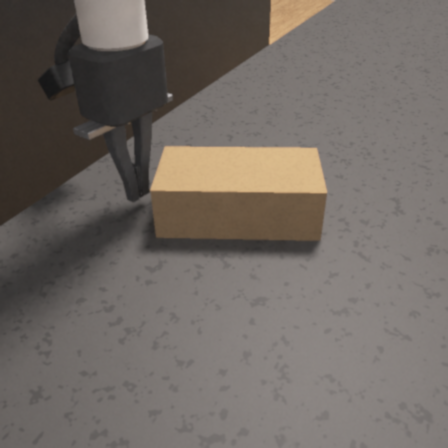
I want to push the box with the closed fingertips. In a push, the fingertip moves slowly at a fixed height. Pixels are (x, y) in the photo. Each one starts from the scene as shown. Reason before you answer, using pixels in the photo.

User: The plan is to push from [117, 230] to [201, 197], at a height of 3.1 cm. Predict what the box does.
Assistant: Center of mass: [239, 191]
Looking along the push, its line passes 0.7 cm left of the center of mass.
Pushing on the left turns it clockwise.
Answer: It slides, and turns clockwise by about 20° (seen from above).

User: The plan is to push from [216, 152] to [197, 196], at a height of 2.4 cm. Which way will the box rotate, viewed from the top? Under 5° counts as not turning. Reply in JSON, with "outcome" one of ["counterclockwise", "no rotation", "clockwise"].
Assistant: Center of mass: [239, 191]
Looking along the push, its line passes 3.9 cm right of the center of mass.
Pushing on the right turns it counterclockwise.
Answer: {"outcome": "counterclockwise"}

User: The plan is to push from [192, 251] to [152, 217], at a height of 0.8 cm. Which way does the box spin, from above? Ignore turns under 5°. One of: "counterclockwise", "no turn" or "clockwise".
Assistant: Center of mass: [239, 191]
Looking along the push, its line passes 7.6 cm left of the center of mass.
Pushing on the left turns it clockwise.
Answer: clockwise
